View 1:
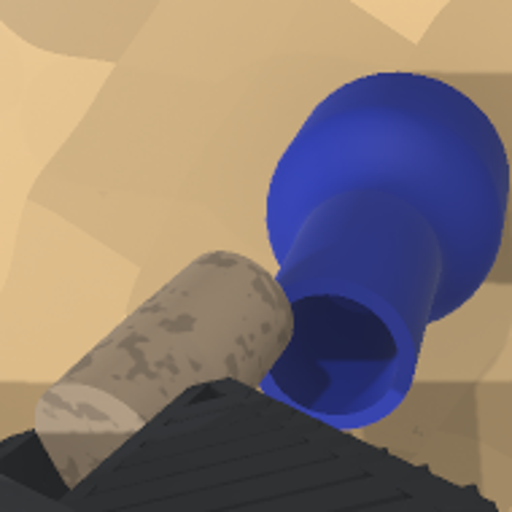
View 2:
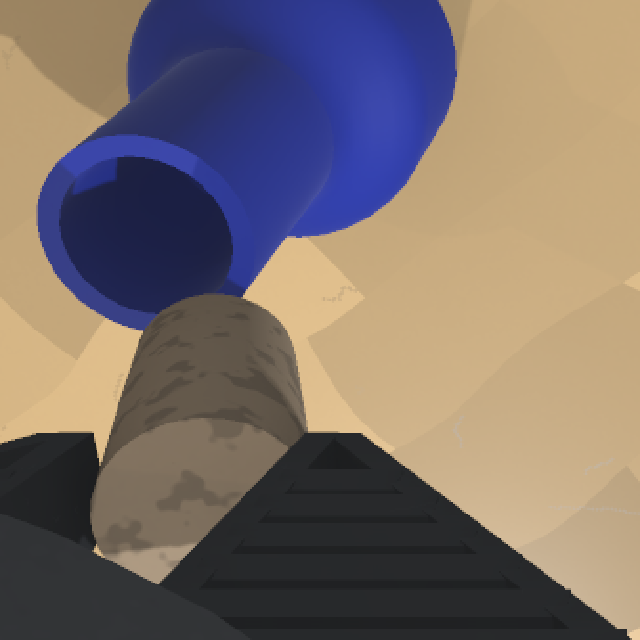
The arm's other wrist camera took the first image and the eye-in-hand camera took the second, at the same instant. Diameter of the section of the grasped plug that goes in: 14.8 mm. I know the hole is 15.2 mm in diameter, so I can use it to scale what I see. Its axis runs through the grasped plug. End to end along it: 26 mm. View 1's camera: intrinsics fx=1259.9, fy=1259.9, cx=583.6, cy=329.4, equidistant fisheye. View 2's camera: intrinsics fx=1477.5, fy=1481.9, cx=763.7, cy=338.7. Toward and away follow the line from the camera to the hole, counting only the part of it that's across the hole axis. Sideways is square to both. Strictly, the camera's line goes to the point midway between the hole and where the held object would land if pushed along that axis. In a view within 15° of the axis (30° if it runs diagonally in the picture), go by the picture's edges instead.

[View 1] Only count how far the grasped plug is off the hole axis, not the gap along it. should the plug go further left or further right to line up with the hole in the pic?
further right

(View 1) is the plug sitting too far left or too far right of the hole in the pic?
too far left

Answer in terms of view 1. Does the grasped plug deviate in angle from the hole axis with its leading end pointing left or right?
right

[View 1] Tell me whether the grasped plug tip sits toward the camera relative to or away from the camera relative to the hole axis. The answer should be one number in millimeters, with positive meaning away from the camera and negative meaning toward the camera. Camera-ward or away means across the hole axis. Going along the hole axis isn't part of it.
-3.2

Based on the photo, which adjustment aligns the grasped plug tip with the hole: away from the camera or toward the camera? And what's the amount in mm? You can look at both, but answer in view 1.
away, 3.2 mm

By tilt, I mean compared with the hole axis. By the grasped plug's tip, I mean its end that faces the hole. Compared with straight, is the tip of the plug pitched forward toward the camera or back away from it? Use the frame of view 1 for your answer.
The tip is pitched forward toward the camera.

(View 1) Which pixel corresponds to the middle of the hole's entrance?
(330, 356)

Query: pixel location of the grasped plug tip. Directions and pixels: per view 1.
(237, 306)

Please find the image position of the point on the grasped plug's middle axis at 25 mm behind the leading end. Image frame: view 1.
(110, 447)

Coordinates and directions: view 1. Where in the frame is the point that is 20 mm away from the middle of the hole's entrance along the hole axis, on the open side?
(294, 452)

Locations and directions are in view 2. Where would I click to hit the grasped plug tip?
(216, 364)

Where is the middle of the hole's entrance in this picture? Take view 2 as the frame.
(146, 237)

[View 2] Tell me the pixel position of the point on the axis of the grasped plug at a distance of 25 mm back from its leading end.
(206, 504)

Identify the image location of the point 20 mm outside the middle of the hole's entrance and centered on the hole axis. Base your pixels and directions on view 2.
(49, 339)

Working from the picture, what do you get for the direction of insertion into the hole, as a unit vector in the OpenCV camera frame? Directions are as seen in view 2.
[0.00, -0.45, 0.89]

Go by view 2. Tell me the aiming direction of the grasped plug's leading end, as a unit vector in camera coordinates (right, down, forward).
[-0.29, -0.41, 0.87]

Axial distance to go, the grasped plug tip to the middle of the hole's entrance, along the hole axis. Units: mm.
4.5 mm

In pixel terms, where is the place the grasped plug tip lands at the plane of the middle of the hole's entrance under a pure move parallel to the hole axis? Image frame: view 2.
(233, 341)

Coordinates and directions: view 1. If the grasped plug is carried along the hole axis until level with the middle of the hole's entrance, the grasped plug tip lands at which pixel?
(247, 288)
